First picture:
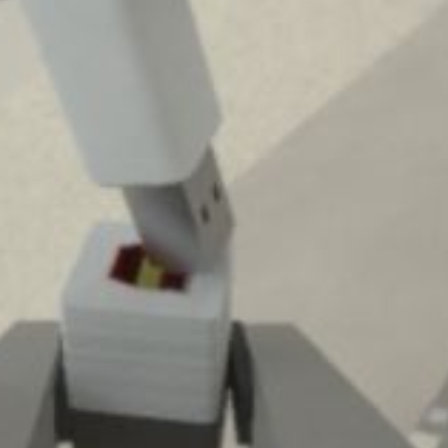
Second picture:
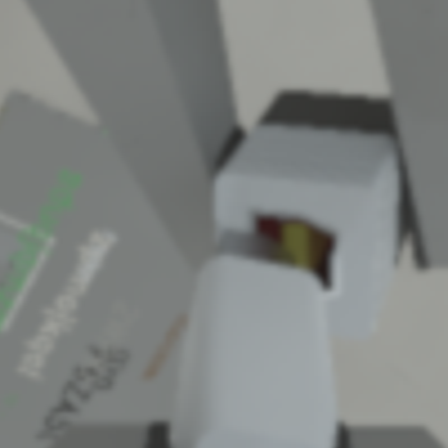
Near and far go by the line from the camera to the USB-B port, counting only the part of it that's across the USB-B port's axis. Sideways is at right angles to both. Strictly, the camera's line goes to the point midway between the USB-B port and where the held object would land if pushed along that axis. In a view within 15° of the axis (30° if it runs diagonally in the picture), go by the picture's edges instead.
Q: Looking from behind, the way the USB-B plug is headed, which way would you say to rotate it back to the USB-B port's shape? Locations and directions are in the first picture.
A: Counterclockwise.
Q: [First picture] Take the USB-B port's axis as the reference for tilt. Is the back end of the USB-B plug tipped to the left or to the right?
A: left
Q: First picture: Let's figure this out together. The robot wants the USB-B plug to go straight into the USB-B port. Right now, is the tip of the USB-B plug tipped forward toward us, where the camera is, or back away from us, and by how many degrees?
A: Back away from us, 2.5 degrees.
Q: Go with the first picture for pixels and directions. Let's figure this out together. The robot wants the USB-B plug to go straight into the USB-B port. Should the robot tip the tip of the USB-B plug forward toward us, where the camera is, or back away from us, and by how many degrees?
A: Forward toward us, 2.5 degrees.
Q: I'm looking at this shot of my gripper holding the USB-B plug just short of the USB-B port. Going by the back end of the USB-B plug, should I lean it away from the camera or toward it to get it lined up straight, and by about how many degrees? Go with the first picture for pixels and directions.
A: Away from the camera, 2.5°
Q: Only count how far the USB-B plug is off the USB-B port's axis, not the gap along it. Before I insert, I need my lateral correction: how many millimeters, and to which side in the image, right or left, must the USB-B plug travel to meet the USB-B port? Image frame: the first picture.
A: 4 mm, left
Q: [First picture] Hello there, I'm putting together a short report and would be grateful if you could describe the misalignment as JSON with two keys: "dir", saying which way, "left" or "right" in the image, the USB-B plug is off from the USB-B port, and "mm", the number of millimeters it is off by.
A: {"dir": "right", "mm": 4}
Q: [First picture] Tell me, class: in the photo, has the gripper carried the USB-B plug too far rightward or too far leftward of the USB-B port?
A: It has carried it too far rightward.
